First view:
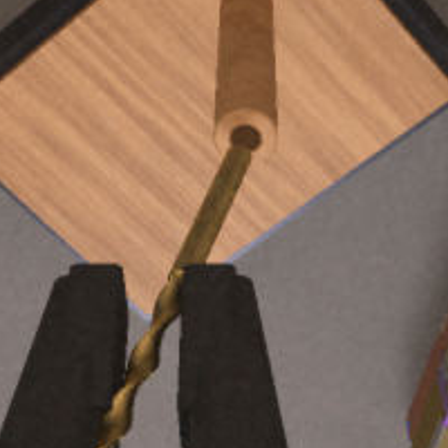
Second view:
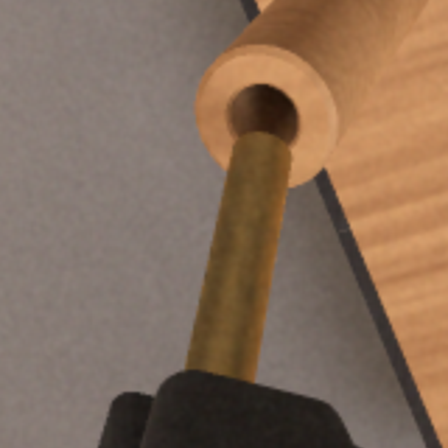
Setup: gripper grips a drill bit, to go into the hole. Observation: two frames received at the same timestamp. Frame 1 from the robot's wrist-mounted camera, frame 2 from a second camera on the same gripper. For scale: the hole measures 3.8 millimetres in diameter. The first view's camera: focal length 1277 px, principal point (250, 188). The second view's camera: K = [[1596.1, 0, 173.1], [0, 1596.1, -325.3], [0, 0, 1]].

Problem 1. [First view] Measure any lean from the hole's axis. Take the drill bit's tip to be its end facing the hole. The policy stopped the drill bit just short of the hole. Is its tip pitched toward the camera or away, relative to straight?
Its tip is pitched toward the camera.
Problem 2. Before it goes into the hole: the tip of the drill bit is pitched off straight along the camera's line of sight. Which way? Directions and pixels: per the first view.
Toward the lens
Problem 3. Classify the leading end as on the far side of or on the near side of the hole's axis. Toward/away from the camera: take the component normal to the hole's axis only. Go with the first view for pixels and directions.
Far side
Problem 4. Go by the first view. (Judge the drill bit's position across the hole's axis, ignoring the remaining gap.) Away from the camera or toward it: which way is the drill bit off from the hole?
away
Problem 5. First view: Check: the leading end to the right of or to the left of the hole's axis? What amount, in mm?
0.6 mm left
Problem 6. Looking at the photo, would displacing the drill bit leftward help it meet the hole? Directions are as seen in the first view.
No
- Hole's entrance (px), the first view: (245, 139)
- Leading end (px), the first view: (240, 153)
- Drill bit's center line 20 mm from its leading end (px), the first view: (185, 271)
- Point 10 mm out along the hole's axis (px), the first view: (245, 180)
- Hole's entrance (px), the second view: (263, 119)
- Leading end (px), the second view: (262, 151)
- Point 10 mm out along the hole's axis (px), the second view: (204, 195)
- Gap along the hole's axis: 2.1 mm
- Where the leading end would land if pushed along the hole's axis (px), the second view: (273, 136)
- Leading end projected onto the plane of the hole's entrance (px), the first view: (240, 145)
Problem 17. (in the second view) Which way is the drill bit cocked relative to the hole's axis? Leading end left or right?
Left
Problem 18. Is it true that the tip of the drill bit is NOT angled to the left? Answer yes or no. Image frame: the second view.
no
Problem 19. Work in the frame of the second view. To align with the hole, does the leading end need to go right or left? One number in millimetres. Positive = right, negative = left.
-0.6
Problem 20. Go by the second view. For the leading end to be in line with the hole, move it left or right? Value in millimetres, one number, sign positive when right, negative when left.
-0.6
